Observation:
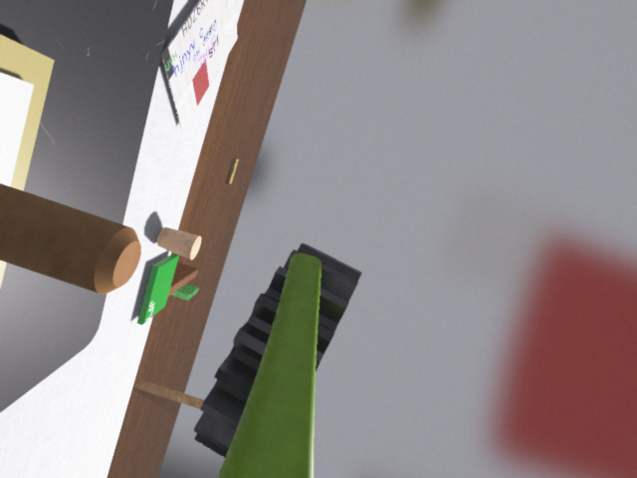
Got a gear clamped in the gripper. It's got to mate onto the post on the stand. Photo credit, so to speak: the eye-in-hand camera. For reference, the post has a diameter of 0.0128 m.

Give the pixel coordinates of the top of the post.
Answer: [128, 263]
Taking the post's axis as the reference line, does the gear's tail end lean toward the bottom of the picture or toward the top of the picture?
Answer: Down
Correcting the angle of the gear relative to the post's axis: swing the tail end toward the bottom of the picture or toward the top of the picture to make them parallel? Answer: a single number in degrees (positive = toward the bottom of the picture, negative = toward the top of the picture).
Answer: -9.6
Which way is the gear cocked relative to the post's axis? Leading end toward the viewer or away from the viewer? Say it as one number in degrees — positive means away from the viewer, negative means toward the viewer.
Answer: +6.3
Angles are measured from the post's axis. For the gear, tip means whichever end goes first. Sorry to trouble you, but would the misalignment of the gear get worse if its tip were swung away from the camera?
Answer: Yes
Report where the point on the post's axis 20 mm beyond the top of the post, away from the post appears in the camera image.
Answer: [233, 299]
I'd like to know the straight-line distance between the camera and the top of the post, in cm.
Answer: 7.6 cm
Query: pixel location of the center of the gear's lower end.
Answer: [258, 335]
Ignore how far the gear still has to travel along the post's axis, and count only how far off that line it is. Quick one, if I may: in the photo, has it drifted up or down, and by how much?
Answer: Down, 4.6 mm
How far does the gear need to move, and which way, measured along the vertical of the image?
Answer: 4.6 mm toward the top
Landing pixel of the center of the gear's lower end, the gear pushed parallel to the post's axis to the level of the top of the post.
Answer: [118, 288]
